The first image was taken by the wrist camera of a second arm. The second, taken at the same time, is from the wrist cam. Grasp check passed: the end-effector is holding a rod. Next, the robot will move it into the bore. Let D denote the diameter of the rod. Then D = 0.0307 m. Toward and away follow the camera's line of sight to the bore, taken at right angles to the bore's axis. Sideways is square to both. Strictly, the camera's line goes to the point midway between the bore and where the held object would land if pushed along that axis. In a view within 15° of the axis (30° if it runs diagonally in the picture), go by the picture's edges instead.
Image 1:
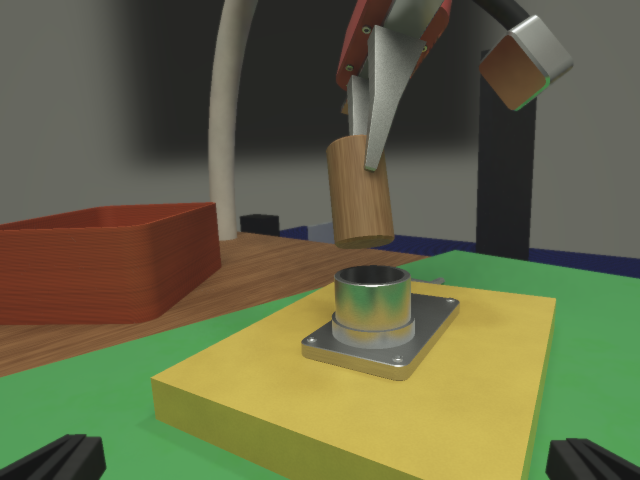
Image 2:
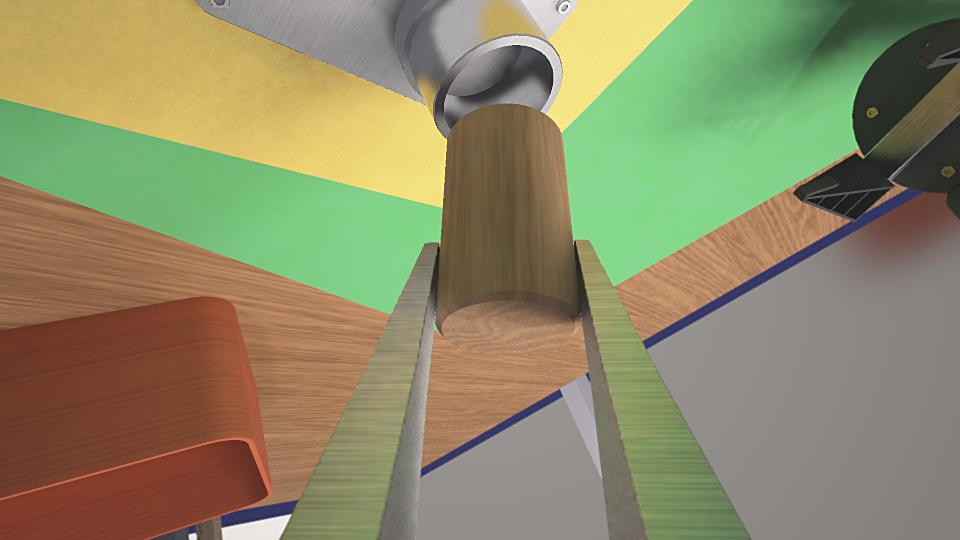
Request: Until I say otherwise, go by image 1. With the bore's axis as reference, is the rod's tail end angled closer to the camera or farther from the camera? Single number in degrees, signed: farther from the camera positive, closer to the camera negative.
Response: 20.9
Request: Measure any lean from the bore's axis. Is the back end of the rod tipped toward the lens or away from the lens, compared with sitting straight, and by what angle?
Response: Away from the lens, 20.9°
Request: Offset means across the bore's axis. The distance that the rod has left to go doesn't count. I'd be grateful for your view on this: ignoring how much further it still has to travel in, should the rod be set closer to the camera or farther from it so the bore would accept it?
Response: closer
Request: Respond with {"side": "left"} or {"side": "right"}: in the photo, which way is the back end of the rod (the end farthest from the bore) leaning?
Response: {"side": "left"}
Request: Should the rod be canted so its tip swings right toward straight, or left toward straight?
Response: Left
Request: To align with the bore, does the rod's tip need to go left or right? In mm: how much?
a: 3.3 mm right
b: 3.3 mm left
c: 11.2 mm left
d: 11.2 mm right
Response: a
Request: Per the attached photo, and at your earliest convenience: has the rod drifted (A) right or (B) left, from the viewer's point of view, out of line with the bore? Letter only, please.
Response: B
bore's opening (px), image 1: (371, 274)
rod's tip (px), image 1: (364, 244)
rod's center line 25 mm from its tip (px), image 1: (359, 197)
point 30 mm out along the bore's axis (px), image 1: (370, 215)
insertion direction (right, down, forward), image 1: [0.04, 0.98, 0.18]
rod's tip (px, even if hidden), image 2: (504, 145)
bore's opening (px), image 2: (499, 97)
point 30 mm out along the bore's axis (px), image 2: (544, 176)
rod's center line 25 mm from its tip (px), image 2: (505, 221)
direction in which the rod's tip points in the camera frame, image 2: [0.01, -0.85, 0.53]
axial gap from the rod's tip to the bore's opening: 15.0 mm
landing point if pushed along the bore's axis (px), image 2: (484, 107)
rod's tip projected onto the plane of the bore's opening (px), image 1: (365, 272)
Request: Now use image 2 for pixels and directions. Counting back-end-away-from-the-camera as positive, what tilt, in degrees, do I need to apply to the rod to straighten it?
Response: 9.6 degrees
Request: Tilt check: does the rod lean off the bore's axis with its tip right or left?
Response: right
